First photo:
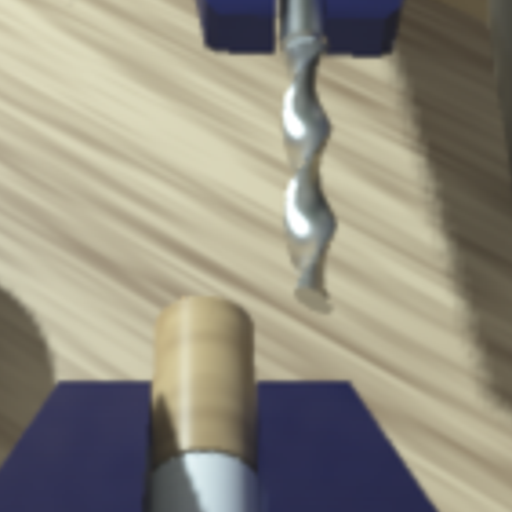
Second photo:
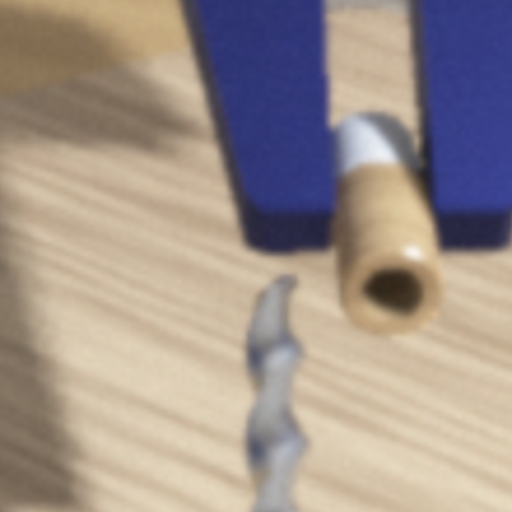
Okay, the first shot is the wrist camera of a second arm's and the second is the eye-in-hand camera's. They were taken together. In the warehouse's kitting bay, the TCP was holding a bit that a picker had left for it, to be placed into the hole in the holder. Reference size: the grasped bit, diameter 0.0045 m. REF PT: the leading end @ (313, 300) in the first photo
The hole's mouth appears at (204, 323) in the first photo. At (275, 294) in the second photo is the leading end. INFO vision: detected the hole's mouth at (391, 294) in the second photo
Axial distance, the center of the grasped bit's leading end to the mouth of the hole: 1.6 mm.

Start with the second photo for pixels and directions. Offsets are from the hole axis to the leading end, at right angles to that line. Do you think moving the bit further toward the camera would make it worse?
Yes
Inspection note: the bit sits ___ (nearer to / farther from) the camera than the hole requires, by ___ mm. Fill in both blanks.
Nearer to, 2 mm
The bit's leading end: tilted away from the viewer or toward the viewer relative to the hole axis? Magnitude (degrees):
Away, 2°
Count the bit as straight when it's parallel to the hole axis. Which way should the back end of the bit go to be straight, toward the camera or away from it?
Away from the camera, by 2°.
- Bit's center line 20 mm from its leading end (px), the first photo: (306, 122)
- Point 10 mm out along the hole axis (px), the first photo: (204, 230)
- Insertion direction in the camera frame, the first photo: [0.00, 0.73, -0.68]
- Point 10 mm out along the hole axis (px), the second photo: (403, 367)
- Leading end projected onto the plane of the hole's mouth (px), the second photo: (274, 283)
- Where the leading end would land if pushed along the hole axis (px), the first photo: (314, 316)
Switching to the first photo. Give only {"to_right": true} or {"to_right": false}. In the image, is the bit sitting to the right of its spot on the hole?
{"to_right": true}
